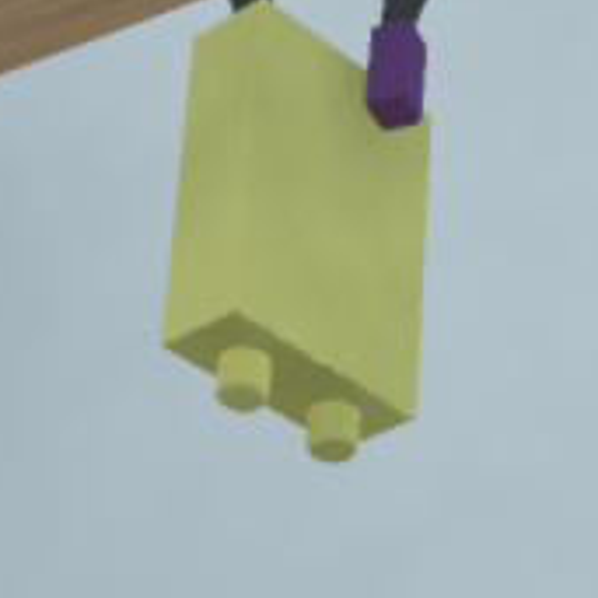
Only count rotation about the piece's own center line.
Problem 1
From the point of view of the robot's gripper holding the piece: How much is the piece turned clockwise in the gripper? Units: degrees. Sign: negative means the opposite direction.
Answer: 20
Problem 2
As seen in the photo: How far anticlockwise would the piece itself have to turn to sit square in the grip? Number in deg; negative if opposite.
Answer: -20
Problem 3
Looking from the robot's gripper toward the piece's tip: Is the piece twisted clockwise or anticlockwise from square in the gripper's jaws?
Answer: Clockwise
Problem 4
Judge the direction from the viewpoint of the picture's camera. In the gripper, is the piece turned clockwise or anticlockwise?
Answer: Anticlockwise
